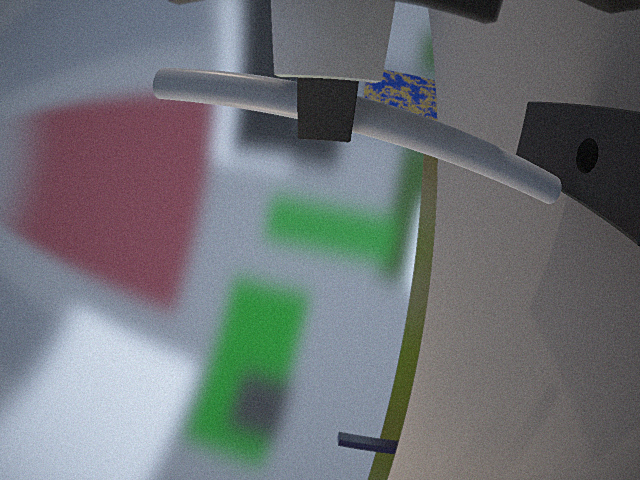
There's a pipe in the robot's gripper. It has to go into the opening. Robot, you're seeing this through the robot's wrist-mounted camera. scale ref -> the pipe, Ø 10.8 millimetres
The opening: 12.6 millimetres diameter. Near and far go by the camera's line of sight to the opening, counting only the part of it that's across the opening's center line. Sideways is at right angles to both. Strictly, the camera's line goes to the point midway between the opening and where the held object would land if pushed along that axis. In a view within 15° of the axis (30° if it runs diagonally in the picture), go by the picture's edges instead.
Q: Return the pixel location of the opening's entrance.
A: (586, 155)

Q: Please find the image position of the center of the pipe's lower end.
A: (551, 189)

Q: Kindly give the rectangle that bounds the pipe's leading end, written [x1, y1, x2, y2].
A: [541, 176, 561, 203]

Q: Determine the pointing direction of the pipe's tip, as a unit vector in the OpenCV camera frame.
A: [0.97, 0.24, 0.04]

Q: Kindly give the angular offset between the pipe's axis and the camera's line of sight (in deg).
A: 47 degrees

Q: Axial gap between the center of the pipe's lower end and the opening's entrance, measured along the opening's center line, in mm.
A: 4.8 mm

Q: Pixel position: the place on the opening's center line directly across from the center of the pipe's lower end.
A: (577, 151)

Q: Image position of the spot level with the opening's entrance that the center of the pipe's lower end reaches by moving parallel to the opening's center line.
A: (560, 193)

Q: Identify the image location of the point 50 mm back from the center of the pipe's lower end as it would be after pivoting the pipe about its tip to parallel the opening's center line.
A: (429, 152)

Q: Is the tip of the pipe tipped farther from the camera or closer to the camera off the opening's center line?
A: farther

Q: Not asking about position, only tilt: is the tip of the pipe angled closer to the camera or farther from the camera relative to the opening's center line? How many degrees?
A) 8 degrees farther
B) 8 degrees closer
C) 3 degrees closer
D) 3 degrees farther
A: A

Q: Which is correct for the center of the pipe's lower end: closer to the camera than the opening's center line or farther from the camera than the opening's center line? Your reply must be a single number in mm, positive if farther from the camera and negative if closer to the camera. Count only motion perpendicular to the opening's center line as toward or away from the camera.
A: 9.4

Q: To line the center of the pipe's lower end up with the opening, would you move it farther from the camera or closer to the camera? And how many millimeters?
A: closer, 9.4 mm

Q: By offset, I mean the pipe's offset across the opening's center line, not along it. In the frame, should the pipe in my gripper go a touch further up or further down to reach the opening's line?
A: up

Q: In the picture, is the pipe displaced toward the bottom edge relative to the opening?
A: Yes

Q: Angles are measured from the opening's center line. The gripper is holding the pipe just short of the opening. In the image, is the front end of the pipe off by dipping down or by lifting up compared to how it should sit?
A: down
